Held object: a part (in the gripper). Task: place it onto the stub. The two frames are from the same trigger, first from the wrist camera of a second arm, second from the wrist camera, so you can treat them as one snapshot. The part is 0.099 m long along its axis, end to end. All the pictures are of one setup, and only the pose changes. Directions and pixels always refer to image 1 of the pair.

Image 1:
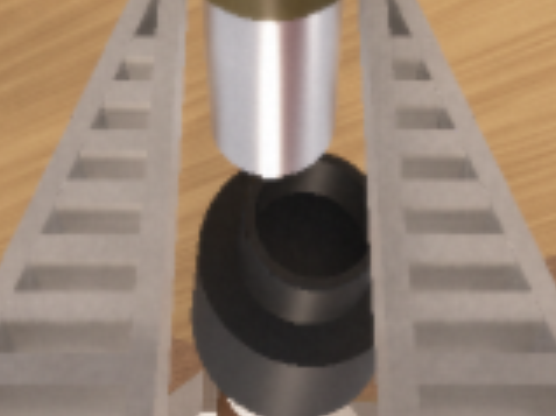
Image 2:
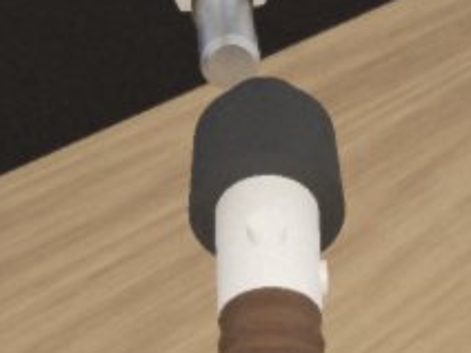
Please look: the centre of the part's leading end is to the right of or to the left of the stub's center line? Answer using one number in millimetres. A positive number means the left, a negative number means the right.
-6.4
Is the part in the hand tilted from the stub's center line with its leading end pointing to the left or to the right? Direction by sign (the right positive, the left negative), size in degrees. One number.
5
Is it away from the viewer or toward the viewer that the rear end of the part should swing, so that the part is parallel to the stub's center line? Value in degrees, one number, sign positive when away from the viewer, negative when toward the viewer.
-1
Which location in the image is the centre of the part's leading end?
(314, 217)
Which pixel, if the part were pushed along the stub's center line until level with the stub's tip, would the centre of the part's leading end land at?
(319, 127)

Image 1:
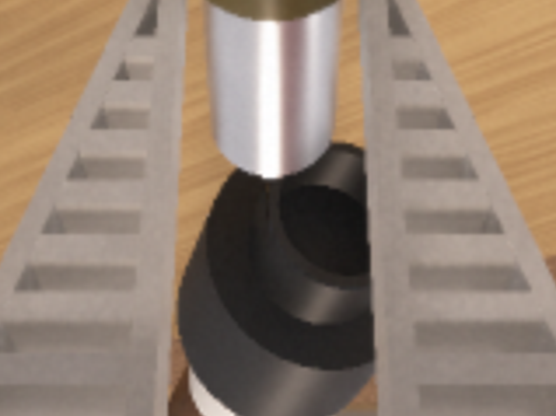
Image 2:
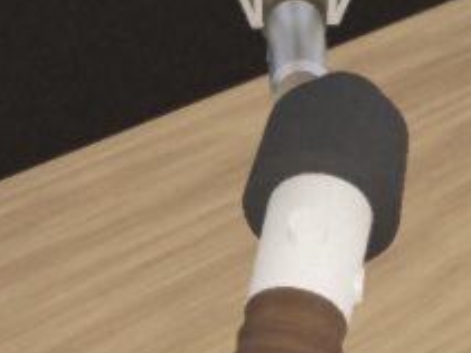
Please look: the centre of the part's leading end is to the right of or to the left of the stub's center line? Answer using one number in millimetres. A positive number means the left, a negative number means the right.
-10.1
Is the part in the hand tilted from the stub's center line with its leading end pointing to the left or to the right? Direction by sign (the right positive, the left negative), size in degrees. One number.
13
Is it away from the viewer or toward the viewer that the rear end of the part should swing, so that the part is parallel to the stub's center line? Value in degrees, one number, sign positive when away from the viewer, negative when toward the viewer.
-1
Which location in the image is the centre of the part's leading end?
(341, 211)
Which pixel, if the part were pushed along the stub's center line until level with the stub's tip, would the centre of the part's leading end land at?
(346, 156)

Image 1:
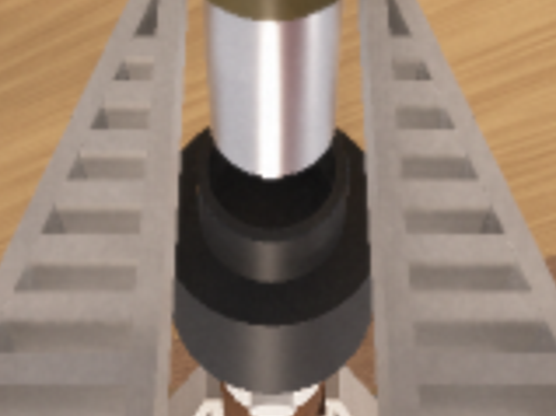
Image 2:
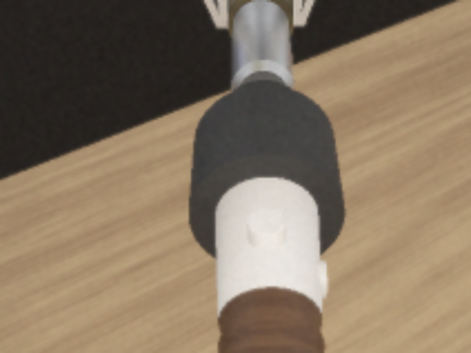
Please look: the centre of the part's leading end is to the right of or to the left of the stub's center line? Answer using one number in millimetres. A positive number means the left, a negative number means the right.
0.1
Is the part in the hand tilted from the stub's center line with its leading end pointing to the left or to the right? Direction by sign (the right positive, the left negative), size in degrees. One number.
0
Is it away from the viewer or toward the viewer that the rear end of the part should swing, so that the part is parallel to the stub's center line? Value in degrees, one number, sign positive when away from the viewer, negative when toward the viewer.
0
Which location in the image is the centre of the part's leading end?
(271, 167)
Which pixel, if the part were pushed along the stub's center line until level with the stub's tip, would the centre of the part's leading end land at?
(271, 124)

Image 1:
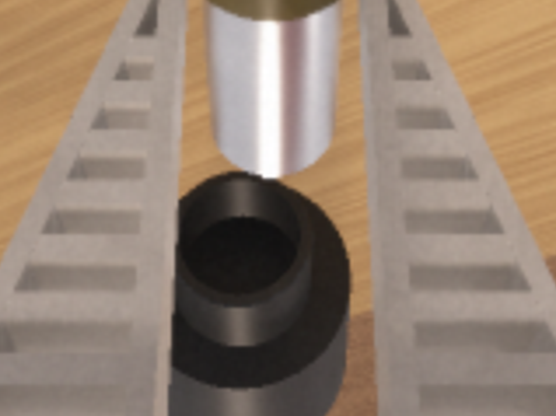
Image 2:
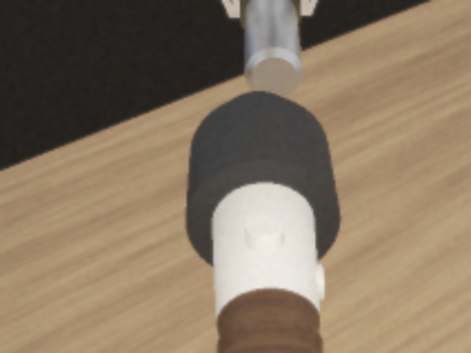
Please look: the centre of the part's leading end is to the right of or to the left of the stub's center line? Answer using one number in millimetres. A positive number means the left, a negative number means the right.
5.1
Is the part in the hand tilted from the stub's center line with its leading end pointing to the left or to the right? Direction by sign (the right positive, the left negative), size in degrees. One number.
-1
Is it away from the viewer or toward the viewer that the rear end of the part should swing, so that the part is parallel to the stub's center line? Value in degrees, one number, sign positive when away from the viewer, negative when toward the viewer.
3
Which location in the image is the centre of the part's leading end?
(239, 235)
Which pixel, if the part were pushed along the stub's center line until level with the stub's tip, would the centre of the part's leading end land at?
(235, 140)

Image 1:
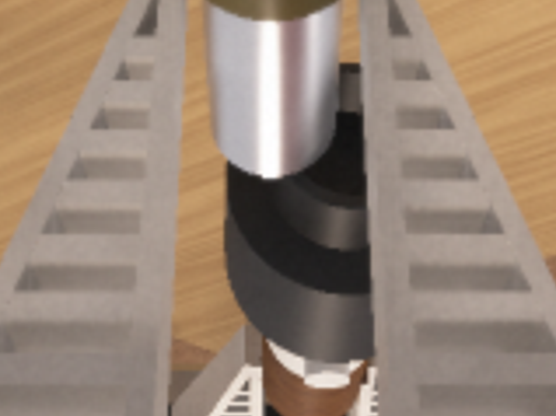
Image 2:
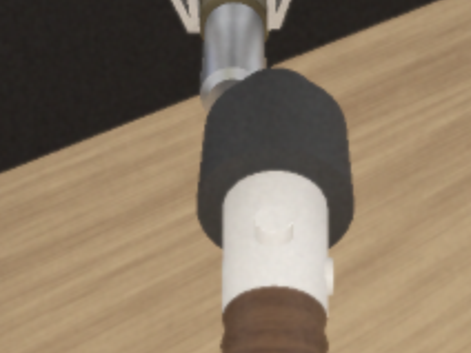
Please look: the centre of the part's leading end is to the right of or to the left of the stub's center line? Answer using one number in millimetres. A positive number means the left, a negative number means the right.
-10.8
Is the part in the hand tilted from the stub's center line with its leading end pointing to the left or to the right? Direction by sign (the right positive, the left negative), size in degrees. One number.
2
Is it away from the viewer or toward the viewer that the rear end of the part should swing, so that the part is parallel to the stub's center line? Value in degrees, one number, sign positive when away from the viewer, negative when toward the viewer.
-2
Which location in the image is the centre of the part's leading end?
(351, 131)
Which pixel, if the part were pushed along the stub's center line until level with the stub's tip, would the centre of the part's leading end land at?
(351, 124)

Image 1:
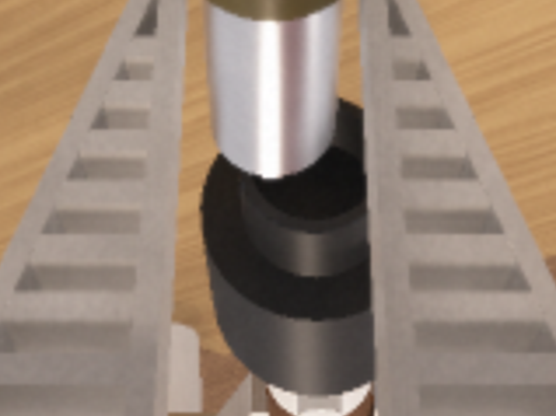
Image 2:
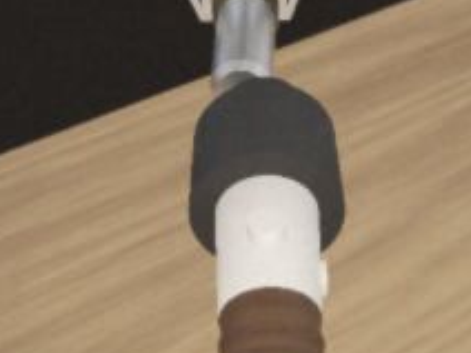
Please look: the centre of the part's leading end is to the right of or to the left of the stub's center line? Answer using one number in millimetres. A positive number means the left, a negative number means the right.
-5.9
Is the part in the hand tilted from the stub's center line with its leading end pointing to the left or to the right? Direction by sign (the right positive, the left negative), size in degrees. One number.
-2
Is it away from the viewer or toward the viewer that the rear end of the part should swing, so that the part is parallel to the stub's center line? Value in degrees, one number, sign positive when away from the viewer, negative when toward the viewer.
2
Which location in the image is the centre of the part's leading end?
(314, 159)
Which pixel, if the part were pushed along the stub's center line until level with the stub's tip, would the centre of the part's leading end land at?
(316, 124)
